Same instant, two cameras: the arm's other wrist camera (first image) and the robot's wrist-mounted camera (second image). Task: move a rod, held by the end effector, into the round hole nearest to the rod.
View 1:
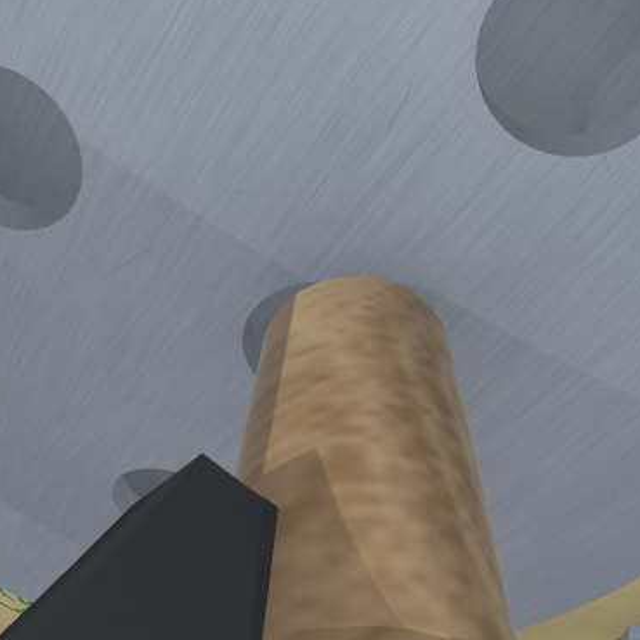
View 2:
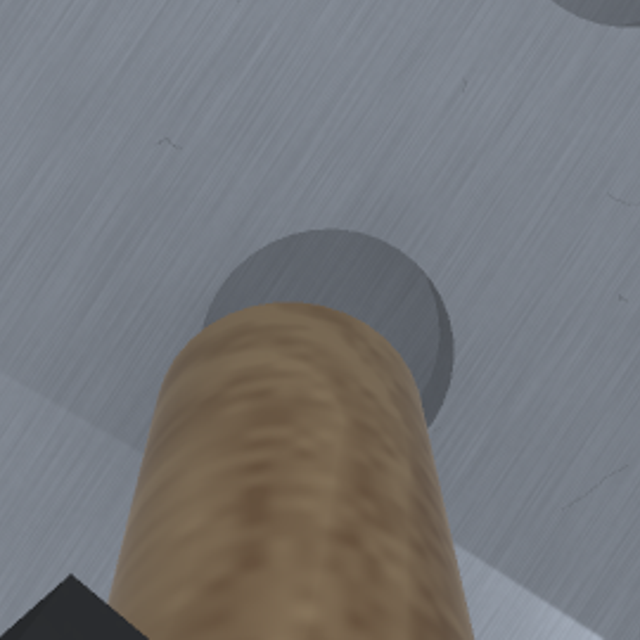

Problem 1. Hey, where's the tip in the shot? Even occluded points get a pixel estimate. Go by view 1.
(355,359)

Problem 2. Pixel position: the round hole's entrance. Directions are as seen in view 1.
(329,351)

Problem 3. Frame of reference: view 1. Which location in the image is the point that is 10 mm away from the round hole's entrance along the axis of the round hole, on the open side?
(321,398)

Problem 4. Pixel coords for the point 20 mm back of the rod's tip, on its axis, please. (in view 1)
(356,448)

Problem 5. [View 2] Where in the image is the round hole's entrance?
(327,356)

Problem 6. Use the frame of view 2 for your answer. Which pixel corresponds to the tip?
(288,425)

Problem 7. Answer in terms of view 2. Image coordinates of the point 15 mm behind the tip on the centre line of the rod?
(288,529)

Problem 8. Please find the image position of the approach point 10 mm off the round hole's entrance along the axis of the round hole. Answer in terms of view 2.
(339,391)

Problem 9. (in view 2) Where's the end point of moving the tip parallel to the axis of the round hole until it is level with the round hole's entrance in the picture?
(284,400)

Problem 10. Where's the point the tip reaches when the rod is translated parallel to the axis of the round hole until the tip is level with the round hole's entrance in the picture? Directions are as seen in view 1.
(358,330)

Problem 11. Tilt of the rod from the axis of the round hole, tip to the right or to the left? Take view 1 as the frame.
left

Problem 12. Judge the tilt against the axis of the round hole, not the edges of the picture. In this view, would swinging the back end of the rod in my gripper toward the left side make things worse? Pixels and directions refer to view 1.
No

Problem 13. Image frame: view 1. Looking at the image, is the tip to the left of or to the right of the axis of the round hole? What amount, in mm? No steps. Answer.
right, 4.0 mm

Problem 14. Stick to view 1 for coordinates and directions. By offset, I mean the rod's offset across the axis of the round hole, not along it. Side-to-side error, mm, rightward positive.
4.0 mm

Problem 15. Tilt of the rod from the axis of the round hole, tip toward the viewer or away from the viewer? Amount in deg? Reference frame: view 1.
away, 11°

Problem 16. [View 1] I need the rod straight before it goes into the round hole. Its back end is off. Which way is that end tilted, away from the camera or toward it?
Toward the camera.

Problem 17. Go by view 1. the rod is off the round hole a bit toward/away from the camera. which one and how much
toward, 5.0 mm

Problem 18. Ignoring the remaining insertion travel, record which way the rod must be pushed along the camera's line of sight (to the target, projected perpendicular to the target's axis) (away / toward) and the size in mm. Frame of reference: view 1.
Away, 5.0 mm
